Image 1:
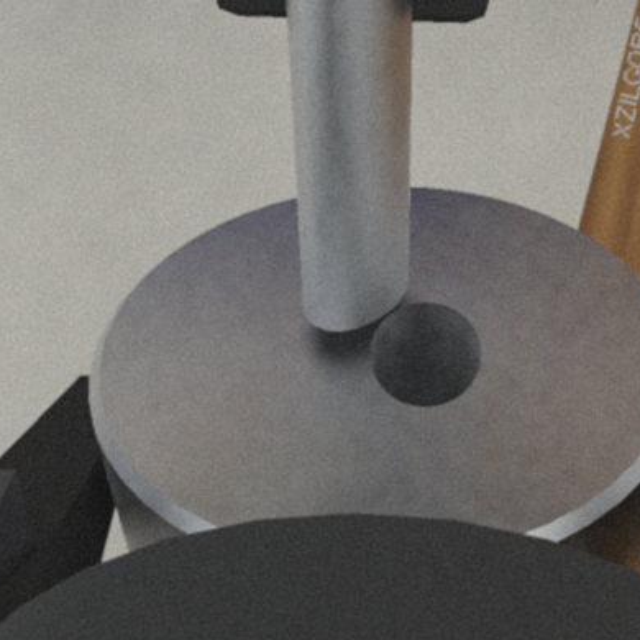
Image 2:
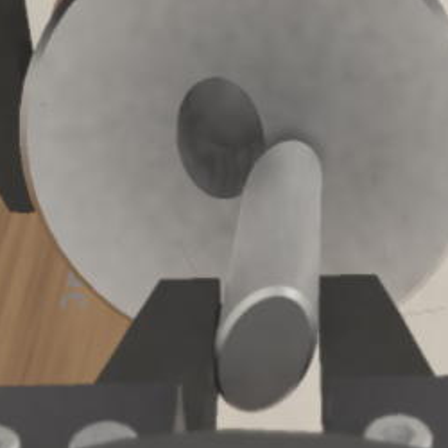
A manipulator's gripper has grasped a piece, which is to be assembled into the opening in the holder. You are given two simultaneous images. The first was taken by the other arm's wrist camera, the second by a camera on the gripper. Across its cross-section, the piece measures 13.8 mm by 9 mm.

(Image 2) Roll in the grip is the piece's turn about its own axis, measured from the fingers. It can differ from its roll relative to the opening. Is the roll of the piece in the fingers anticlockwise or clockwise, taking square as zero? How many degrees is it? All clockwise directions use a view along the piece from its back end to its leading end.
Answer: 22.7 degrees clockwise
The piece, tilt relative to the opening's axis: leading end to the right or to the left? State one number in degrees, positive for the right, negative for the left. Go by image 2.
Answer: +1.2
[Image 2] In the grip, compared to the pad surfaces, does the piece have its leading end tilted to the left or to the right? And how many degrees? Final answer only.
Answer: 1.5 degrees right
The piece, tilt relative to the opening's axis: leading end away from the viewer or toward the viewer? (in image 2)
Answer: Toward
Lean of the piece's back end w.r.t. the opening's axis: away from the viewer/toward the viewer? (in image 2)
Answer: Away
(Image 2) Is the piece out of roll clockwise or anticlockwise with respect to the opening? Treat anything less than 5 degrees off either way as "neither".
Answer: Clockwise
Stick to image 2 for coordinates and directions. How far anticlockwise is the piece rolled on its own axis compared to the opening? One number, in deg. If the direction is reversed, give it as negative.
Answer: -26.8
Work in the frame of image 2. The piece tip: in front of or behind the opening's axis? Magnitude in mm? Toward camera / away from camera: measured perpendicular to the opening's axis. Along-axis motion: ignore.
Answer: 5.0 mm behind
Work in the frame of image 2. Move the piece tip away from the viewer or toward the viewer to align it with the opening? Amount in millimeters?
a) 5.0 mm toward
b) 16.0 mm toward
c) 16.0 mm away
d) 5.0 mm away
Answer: a
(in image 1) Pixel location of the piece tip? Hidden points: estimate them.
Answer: (356, 296)
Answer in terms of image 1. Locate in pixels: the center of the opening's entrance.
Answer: (425, 351)
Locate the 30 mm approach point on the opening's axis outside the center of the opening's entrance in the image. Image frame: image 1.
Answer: (424, 59)
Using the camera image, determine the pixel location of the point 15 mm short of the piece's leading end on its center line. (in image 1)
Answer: (354, 161)
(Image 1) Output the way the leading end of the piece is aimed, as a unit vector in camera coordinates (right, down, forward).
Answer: [-0.03, 0.76, 0.65]
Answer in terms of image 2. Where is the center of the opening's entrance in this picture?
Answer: (220, 139)
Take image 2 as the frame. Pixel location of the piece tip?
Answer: (281, 190)
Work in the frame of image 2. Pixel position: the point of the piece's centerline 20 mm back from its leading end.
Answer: (274, 255)
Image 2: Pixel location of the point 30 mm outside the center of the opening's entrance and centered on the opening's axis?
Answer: (203, 224)
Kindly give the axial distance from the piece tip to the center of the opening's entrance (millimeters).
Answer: 1.6
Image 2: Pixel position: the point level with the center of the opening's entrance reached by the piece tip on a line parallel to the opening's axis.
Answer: (281, 186)
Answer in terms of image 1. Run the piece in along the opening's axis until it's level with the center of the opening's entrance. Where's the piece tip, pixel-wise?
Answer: (357, 308)
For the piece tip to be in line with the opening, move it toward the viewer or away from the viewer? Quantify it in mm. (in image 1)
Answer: 7.0 mm toward
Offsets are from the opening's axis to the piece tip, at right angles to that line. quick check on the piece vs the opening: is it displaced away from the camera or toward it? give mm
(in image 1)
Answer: away from the camera, 7.0 mm
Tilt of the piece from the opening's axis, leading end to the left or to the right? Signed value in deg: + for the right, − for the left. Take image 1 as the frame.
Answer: -1.7
